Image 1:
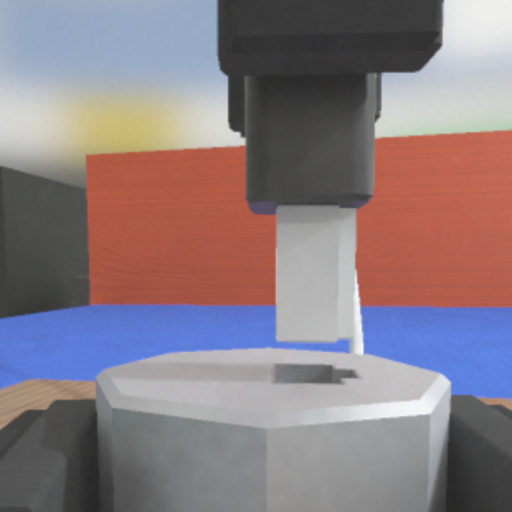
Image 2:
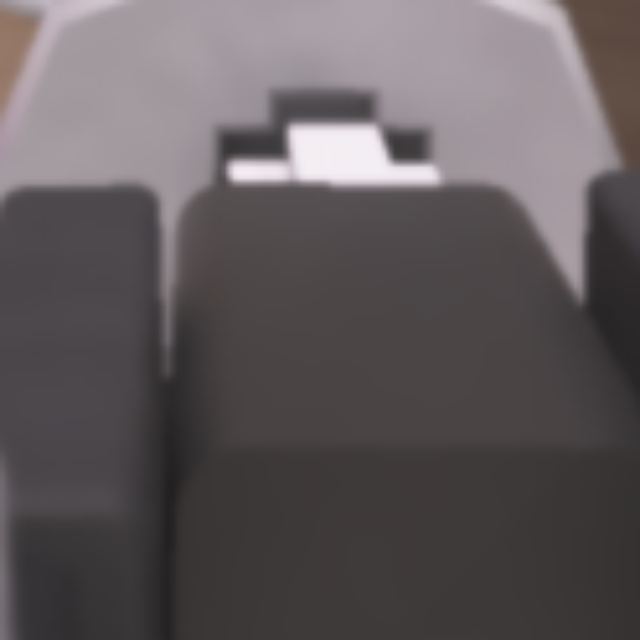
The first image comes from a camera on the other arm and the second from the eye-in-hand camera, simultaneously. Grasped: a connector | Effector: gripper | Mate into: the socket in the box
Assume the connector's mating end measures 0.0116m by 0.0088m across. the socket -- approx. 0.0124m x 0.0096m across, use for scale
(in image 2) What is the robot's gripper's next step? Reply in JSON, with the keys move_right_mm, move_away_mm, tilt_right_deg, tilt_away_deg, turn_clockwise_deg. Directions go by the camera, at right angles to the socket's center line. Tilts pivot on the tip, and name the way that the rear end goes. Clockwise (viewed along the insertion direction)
{"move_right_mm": -0.1, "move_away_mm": -0.3, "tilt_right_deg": 0, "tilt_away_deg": 0, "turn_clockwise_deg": 0}
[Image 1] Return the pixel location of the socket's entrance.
x=305, y=373
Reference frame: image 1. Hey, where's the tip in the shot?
x=303, y=336
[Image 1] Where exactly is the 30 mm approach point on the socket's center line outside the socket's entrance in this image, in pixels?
x=308, y=115
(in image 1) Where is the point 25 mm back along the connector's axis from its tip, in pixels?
x=306, y=120
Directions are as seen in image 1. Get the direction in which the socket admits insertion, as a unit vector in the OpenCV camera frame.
[0.00, 1.00, 0.10]
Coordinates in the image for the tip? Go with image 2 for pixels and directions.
x=329, y=217
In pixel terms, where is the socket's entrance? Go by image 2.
x=322, y=190
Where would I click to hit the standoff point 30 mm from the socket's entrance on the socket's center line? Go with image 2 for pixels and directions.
x=367, y=387
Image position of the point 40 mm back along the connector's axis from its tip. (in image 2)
x=407, y=551
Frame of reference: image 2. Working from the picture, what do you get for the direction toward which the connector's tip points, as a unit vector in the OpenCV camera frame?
[0.00, -0.19, 0.98]
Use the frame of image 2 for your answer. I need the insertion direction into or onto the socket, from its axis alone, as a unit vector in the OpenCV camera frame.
[0.00, -0.19, 0.98]
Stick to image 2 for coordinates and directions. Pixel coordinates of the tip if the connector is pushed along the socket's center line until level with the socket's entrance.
x=324, y=195
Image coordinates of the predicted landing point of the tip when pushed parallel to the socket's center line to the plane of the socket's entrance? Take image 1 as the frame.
x=303, y=373
